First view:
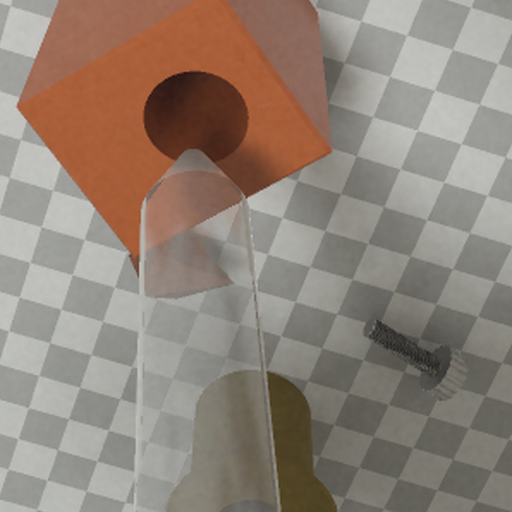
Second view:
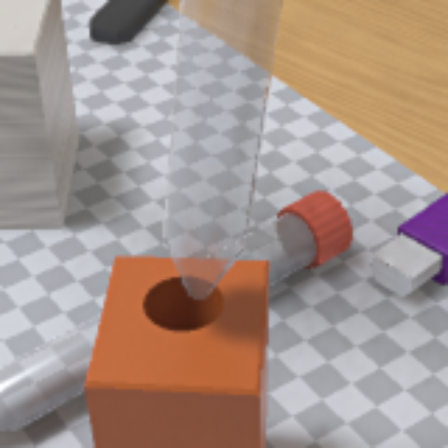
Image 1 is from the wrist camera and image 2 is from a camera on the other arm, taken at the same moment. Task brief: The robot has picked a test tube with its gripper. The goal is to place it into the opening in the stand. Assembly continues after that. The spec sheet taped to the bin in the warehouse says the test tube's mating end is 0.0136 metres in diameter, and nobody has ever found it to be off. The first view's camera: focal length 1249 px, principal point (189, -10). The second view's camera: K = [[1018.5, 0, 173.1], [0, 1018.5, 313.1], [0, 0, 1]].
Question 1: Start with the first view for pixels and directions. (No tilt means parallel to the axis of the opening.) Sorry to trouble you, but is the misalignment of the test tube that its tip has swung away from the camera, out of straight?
No
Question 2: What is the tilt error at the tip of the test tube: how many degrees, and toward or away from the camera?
5° toward the camera
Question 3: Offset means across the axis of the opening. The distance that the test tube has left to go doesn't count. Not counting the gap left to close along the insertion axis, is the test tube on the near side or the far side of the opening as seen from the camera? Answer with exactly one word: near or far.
far
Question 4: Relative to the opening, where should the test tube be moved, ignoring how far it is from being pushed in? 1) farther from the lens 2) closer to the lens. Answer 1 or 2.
2
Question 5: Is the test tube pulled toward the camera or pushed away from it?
pushed
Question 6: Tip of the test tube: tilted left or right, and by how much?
Left by 5°
